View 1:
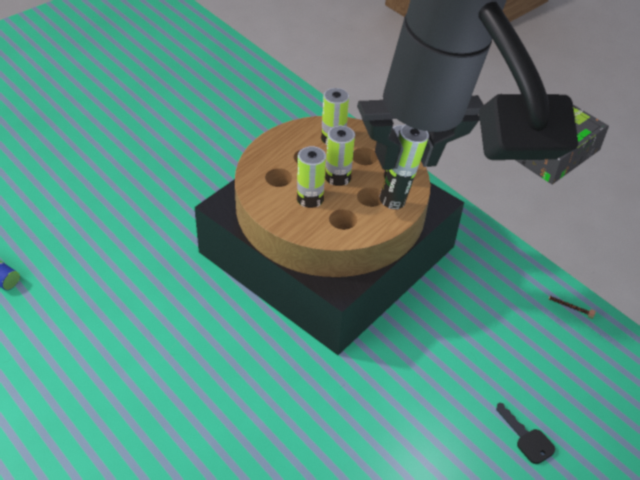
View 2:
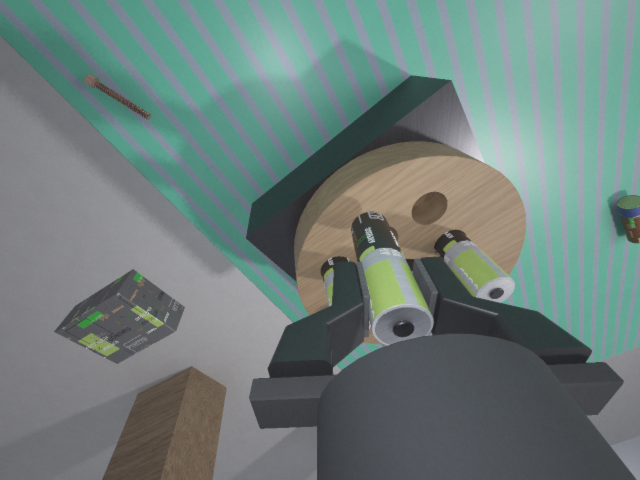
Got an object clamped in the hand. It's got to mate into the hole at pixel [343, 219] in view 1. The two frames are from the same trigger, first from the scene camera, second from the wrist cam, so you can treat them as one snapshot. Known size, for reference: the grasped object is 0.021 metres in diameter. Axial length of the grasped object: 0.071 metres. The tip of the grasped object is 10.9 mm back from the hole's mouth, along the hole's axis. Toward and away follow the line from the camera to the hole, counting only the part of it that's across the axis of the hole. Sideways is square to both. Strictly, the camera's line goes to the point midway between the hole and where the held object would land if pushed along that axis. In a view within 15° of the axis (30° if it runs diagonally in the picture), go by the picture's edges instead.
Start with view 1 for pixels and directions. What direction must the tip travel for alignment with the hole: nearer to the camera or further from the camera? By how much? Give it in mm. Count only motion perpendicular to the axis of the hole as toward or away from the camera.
nearer, 16 mm
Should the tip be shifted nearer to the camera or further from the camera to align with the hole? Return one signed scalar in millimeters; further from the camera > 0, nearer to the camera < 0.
-16
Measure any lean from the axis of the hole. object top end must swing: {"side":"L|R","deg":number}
{"side":"L","deg":7}
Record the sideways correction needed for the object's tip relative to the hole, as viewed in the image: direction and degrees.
Right, 7°
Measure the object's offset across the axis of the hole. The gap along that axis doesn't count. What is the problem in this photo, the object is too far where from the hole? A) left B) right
B
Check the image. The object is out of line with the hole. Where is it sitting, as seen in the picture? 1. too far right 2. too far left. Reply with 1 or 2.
1
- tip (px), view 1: [392, 200]
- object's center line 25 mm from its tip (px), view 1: [399, 177]
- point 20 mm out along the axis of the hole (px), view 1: [344, 201]
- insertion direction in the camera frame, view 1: [-0.04, 0.68, 0.73]
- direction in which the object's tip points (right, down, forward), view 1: [-0.16, 0.66, 0.73]
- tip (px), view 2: [369, 228]
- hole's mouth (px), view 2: [429, 208]
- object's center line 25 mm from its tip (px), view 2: [377, 253]
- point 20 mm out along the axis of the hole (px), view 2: [446, 225]
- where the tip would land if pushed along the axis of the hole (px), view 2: [364, 218]
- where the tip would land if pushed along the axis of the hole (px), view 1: [391, 209]
